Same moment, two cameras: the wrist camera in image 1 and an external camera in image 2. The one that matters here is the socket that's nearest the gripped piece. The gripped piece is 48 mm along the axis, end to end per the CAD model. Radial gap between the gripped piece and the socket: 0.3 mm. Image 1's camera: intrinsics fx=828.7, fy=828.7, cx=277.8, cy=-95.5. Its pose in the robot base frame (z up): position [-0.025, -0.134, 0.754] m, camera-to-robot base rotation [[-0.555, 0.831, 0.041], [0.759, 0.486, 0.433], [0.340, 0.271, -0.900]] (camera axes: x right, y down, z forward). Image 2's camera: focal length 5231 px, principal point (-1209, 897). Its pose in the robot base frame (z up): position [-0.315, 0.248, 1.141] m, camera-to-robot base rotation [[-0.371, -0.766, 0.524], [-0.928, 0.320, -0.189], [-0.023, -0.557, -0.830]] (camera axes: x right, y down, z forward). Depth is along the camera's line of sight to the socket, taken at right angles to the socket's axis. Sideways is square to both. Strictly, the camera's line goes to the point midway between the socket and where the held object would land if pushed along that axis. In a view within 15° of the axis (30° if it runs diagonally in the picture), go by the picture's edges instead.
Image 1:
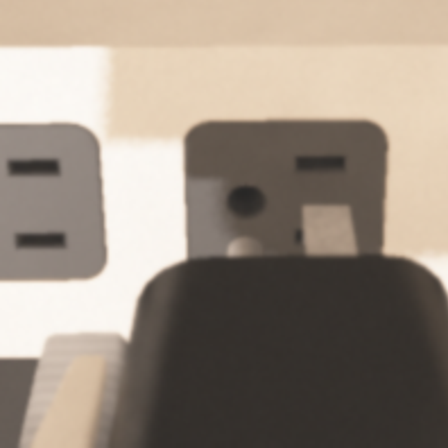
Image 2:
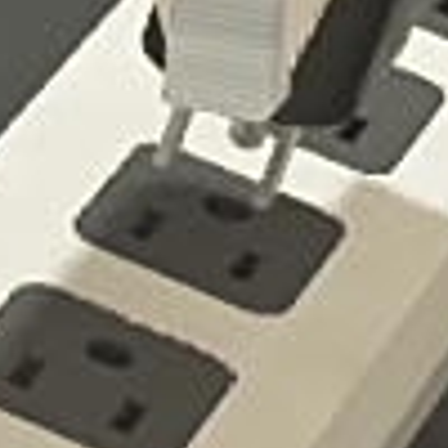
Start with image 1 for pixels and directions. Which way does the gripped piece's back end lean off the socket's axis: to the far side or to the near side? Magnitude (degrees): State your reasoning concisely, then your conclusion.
Tip at (287, 248)
20 mm back along its center line: (294, 366)
If it were straight, that would be at (294, 366)
The difference has a component of 0.0 px to the near side
At about 6.88 px/mm, that's 0.0 / 6.88 = 0.0 mm
Its back end leans asin(0.0 / 20) = 0° that way
Answer: 0°
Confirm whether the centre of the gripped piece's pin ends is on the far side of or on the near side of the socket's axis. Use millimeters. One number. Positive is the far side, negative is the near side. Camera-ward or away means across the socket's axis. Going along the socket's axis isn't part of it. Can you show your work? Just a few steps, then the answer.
Image 1: tip at (287, 248), socket at (285, 201)
Image 2: tip at (228, 161), socket at (210, 227)
Let g be the gap along the axis, d the offset away from image 1's camera, and s the offset to the right in image 1
s ≈ 0.0 mm
In image 1 it looks 6.1 mm out along the axis: 0.59 g + 0.8 d = 6.1
In image 2 it looks 8.1 mm out along the axis: 0.87 g + 0.05 d - 0.48 s = 8.1
Solving: g = 9.3 mm, d = 0.8 mm
Answer: 0.8
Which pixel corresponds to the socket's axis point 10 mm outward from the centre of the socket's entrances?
(287, 247)
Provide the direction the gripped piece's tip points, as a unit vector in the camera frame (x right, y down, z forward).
[-0.03, -0.29, 0.96]
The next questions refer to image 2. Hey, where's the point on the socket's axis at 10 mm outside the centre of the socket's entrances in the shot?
(237, 157)
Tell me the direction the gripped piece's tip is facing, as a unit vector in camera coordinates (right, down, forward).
[-0.15, 0.75, 0.64]
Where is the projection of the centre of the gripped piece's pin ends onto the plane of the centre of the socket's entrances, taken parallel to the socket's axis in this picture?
(204, 224)
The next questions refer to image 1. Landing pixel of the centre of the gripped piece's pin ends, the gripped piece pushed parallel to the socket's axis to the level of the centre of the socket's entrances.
(285, 206)
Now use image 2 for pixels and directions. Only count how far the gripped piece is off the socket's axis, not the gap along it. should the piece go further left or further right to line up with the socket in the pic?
further right
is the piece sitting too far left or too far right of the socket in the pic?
too far left
